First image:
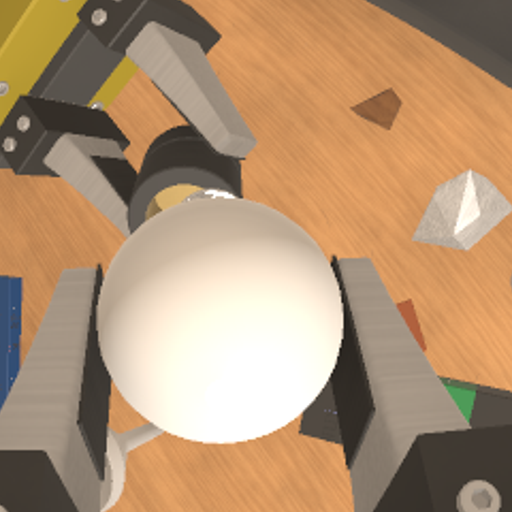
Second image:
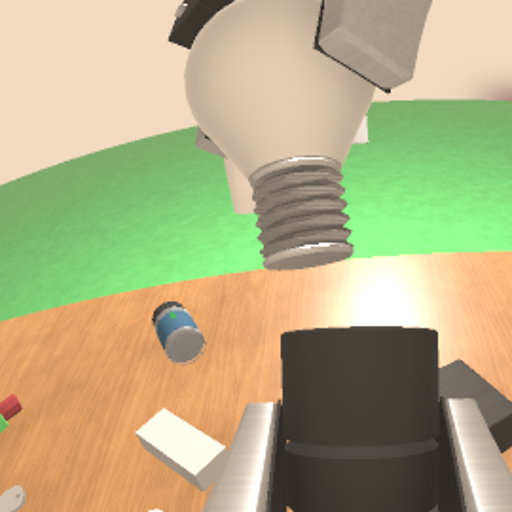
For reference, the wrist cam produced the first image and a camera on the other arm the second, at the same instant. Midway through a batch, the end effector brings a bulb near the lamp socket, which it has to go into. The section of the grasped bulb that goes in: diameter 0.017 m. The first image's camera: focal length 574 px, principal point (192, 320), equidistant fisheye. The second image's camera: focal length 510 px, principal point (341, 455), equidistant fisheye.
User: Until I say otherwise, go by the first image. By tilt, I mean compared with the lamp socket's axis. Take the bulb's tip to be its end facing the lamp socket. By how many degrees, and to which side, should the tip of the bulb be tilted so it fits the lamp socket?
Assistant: 2° to the right
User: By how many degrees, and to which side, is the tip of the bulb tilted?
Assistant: 2° to the left
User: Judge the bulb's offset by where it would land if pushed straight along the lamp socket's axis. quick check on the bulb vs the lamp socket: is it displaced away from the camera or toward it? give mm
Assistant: toward the camera, 6.4 mm
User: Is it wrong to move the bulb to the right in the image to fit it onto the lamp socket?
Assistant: Yes
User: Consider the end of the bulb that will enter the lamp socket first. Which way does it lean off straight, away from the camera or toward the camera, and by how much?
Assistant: Away from the camera, 7°
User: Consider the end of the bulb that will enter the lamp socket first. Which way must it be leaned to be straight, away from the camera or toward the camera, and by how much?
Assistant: Toward the camera, 7°
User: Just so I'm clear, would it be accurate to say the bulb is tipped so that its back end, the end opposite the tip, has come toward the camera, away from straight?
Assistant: Yes
